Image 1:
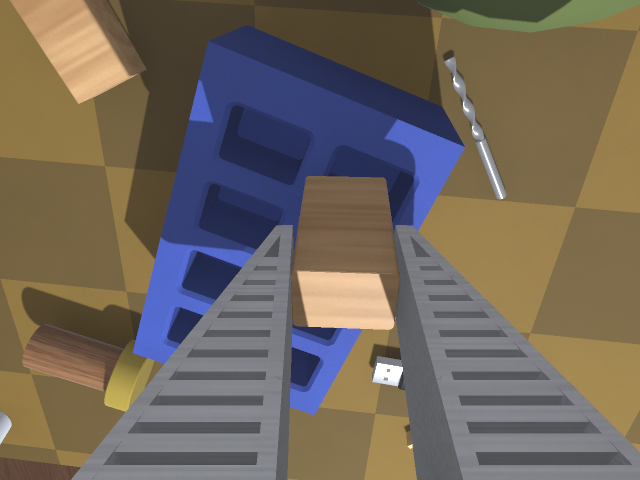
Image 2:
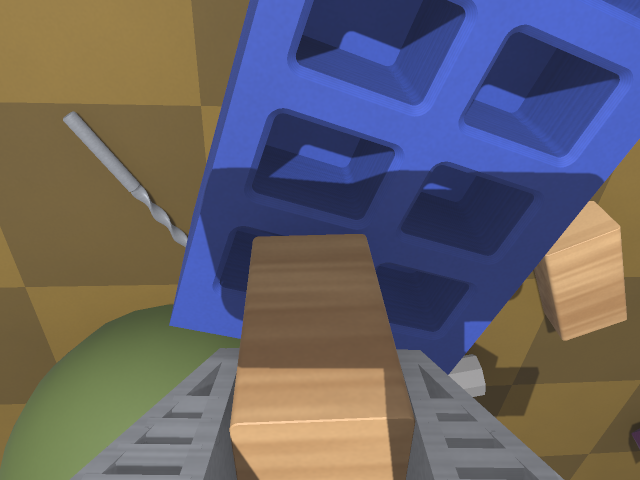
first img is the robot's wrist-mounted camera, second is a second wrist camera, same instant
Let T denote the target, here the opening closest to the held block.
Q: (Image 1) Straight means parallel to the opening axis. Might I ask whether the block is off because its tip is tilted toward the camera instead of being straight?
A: Yes

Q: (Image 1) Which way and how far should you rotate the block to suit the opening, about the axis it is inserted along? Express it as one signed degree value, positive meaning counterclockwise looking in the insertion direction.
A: -21°

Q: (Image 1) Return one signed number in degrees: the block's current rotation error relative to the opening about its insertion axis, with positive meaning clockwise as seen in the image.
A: -21

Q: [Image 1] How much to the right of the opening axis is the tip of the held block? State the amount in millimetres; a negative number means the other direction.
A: -6

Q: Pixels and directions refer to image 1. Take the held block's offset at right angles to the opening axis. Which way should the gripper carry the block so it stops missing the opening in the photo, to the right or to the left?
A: It should carry it to the right.

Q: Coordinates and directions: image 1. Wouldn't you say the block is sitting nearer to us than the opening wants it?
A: No

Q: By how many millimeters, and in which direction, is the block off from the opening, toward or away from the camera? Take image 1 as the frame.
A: 3 mm away from the camera
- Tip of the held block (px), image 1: (344, 201)
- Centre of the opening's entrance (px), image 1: (366, 189)
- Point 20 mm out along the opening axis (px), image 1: (366, 221)
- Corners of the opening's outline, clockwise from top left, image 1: (339, 148), (416, 179), (391, 227), (318, 198)
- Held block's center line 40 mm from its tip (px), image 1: (343, 295)
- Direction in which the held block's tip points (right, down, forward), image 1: [0.06, -0.57, 0.82]
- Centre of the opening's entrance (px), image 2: (281, 274)
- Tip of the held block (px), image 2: (310, 268)
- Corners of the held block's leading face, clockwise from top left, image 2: (252, 236), (367, 233), (363, 296), (257, 300)
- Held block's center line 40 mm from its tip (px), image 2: (322, 447)
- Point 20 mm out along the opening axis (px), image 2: (284, 350)
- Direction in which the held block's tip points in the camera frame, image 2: [-0.04, -0.53, 0.85]
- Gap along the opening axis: 2 mm
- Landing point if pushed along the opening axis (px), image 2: (309, 261)
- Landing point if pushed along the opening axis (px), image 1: (345, 198)

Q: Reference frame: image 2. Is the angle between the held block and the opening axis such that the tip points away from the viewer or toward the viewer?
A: Away
